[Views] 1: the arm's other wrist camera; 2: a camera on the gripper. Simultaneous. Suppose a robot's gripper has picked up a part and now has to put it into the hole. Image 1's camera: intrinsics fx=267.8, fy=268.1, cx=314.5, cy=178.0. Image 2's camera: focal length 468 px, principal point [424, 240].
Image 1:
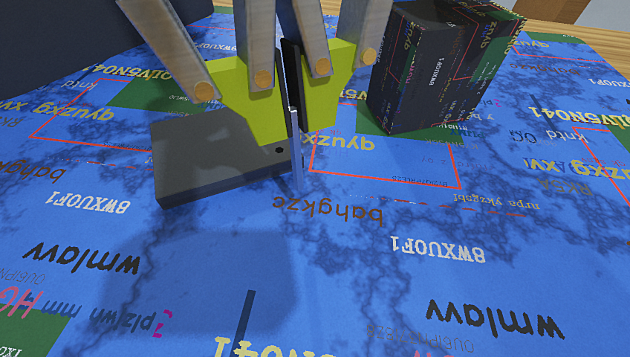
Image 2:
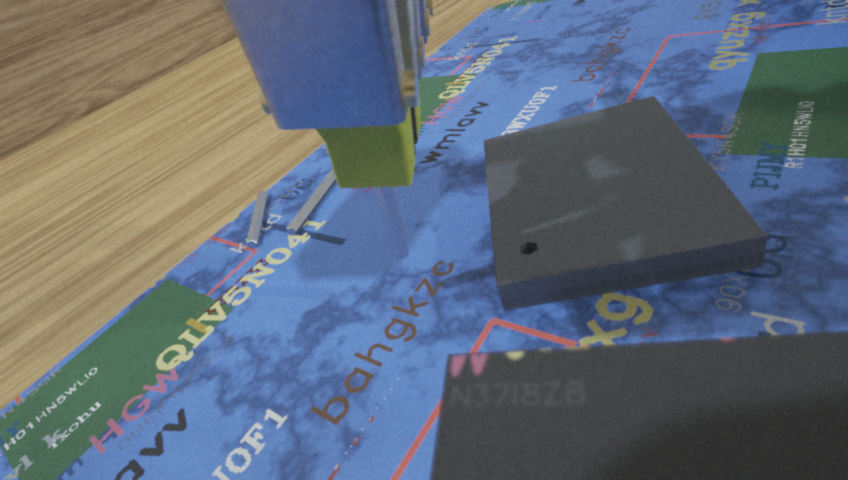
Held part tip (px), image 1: [299, 187]
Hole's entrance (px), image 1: [279, 150]
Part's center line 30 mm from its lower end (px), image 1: [293, 123]
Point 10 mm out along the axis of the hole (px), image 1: [277, 134]
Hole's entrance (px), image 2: [528, 248]
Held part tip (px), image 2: [401, 254]
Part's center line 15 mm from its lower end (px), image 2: [387, 202]
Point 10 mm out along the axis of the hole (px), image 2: [520, 213]
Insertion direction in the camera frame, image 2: [0.31, 0.74, 0.59]
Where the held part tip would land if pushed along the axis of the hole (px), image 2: [408, 269]
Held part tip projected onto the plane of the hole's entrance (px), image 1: [299, 195]
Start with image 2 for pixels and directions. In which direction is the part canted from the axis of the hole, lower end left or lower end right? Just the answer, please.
Left
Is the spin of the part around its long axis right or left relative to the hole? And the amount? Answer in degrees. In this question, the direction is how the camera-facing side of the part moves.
0°
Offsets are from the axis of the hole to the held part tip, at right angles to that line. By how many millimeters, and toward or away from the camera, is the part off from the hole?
6.8 mm away from the camera.
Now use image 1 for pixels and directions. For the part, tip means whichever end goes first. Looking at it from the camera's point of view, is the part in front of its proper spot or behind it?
front
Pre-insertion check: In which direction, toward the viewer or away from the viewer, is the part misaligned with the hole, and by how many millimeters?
Toward the viewer, 27.8 mm
